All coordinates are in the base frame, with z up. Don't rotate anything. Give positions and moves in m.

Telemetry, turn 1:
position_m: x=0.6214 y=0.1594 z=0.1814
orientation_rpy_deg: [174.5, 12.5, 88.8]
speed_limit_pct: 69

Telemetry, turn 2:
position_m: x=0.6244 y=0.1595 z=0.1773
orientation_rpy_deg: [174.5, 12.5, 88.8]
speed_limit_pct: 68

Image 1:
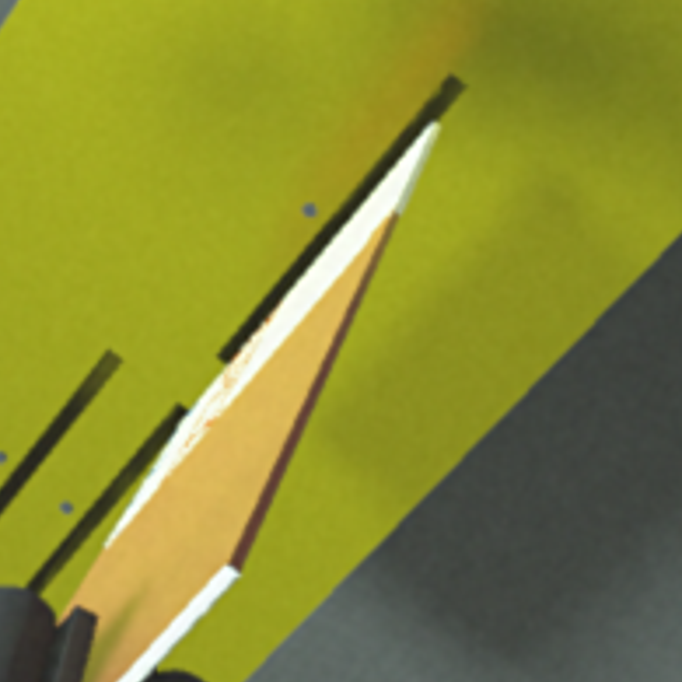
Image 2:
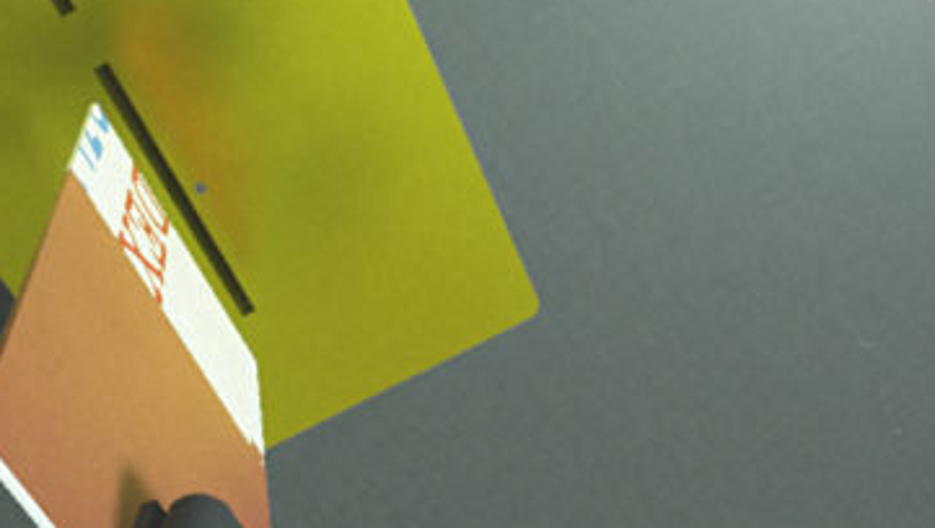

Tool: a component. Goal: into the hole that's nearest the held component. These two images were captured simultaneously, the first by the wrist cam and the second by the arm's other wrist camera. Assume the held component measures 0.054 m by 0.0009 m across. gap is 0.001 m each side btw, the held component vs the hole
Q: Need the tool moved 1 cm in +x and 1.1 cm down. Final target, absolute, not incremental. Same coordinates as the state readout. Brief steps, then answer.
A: Now at x=0.6244 y=0.1595 z=0.1773
Move by x=0.0100 y=0.0000 z=-0.0110
x: 0.6244 + 0.0100 = 0.6344
y: 0.1595 + 0.0000 = 0.1595
z: 0.1773 - 0.0110 = 0.1663
So: x=0.6344 y=0.1595 z=0.1663

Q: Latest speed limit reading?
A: 68%

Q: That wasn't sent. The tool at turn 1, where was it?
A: x=0.6214 y=0.1594 z=0.1814
